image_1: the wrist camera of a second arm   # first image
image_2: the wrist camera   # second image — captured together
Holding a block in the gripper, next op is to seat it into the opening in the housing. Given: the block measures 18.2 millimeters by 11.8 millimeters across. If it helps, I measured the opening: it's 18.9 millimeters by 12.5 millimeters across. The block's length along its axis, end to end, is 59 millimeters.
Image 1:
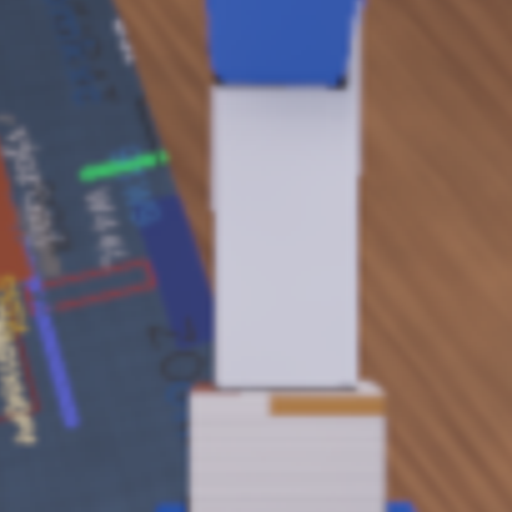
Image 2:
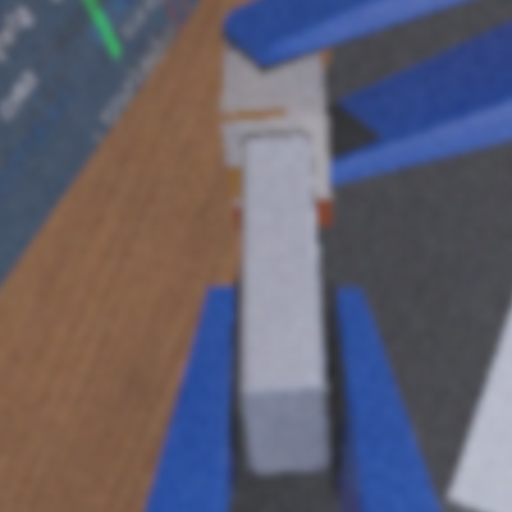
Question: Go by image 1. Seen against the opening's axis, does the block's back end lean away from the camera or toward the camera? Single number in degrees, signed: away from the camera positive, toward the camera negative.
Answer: 0

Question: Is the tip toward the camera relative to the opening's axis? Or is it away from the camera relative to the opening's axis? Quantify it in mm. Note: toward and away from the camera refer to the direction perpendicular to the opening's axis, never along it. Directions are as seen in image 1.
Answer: 0 mm

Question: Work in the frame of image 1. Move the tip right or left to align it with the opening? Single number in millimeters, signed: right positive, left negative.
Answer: 0

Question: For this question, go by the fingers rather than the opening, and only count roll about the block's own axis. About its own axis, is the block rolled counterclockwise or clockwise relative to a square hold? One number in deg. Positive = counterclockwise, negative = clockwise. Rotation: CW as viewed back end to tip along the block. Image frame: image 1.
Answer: 6

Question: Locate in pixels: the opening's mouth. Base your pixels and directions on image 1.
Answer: (284, 387)

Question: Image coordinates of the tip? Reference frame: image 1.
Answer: (284, 386)

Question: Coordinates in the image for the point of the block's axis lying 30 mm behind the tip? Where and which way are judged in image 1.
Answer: (284, 155)

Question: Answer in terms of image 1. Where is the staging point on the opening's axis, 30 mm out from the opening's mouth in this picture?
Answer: (285, 156)

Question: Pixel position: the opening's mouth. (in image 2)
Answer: (278, 175)

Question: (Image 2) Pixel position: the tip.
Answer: (279, 176)

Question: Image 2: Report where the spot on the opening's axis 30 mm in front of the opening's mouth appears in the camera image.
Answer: (282, 287)

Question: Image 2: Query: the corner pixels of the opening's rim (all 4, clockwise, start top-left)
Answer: (239, 134), (310, 129), (316, 213), (249, 218)

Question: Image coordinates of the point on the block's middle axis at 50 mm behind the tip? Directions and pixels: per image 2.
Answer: (284, 381)

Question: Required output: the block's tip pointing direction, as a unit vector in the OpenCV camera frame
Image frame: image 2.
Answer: [-0.01, -0.63, 0.77]

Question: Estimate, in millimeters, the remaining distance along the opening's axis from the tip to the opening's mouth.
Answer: 0 mm

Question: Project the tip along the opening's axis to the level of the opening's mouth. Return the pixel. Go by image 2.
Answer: (279, 175)

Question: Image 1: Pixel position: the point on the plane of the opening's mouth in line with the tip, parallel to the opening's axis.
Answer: (284, 387)
